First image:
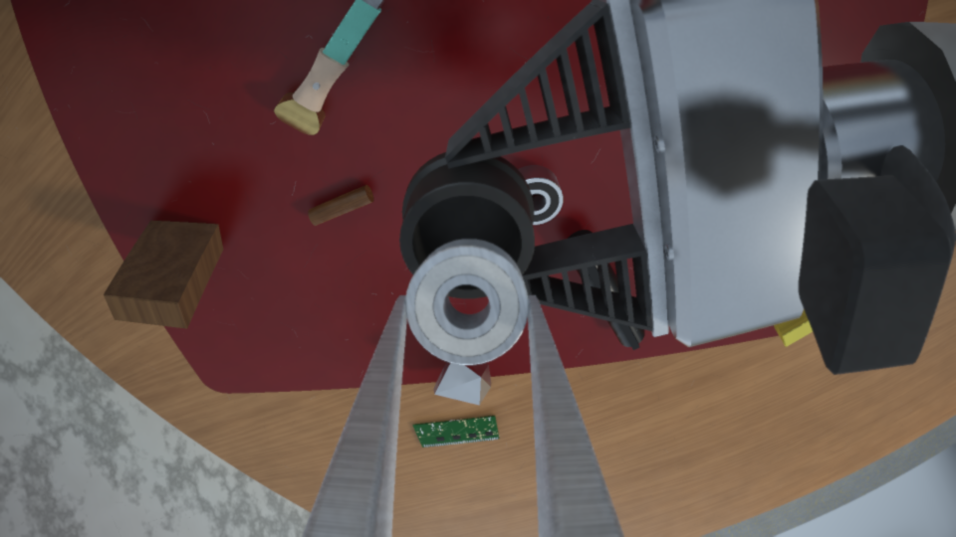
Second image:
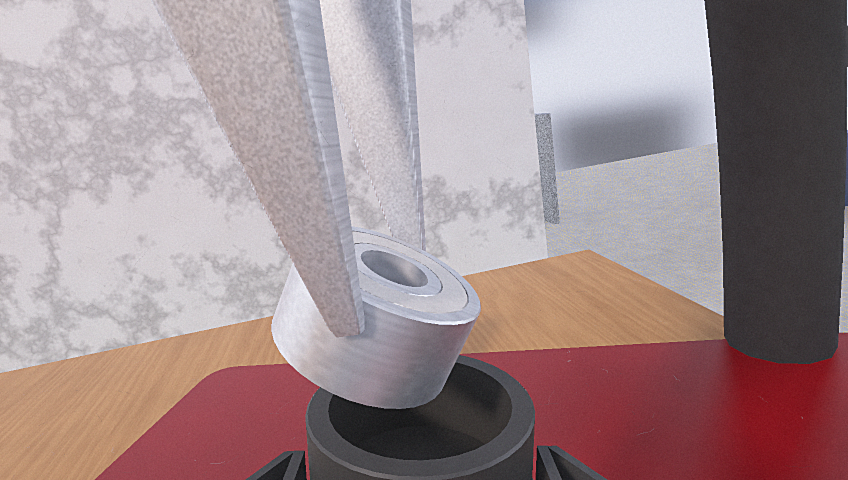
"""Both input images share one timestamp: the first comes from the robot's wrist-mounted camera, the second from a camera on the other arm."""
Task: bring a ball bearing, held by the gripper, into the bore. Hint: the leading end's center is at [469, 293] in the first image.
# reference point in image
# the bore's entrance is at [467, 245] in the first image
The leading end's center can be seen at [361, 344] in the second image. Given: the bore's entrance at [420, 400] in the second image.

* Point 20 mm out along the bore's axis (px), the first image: [465, 287]
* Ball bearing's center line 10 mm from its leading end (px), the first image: [467, 302]
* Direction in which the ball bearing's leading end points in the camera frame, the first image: [0.03, -0.17, 0.99]
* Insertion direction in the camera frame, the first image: [0.00, -0.55, 0.83]
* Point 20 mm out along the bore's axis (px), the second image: [418, 287]
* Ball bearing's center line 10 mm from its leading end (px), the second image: [383, 294]
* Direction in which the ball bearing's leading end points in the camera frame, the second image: [-0.39, 0.88, 0.28]
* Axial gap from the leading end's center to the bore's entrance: 9.4 mm
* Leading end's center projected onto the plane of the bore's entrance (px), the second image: [364, 395]
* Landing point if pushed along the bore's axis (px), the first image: [469, 274]

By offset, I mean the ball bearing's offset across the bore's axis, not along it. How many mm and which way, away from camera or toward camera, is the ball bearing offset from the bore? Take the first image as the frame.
9.8 mm away from the camera.

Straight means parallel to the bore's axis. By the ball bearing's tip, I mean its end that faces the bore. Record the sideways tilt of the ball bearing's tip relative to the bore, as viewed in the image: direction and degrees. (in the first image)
Right, 2°

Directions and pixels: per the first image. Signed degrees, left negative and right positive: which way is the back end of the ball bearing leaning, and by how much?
-2°

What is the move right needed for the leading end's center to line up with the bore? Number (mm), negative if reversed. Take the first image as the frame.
-1.0

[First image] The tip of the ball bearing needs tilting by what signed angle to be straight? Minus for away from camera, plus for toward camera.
+24°

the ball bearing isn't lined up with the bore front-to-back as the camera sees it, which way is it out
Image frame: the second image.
back, away from the camera

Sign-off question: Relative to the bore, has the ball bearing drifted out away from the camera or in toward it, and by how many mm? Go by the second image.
Out away from the camera, 2.5 mm
